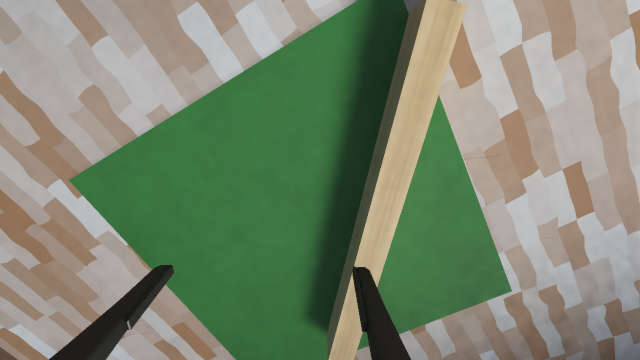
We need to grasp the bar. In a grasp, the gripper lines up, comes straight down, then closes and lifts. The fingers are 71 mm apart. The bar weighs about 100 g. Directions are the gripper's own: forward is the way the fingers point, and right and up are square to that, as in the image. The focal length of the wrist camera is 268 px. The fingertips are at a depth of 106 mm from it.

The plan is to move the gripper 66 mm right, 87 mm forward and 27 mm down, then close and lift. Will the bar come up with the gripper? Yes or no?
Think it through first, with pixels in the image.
Open fingertips: (329, 222) and (425, 223)
Their height above the table: 17 mm
Way in: clear.
The fingers overlap it by 11 mm from their tips.
Width at the pads: 22 mm
Once gripped, the pads press on it about 10° from head-on.
Weight: about 100 g
Center of mass: (376, 218), 2 mm horizontally from the middle of where it's gripped
The pads can hold that.
Answer: Yes

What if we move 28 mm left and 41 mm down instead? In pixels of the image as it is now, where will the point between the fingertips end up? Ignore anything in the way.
(206, 343)

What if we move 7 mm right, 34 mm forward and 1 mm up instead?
(290, 223)

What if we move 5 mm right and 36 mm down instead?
(278, 335)

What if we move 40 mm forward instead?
(278, 220)
